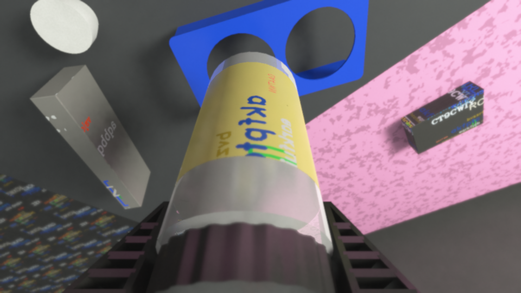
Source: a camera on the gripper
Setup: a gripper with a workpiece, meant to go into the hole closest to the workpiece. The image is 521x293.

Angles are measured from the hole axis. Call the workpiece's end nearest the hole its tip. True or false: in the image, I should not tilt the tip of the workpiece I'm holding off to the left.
False
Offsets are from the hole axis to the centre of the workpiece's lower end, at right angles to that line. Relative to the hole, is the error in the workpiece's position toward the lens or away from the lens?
Toward the lens
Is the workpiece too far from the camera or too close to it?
Too close to the camera, by 5.7 mm.
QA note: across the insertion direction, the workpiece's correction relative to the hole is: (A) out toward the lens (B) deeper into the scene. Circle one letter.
B
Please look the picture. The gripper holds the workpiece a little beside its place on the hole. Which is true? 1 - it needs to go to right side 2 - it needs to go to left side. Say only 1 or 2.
2
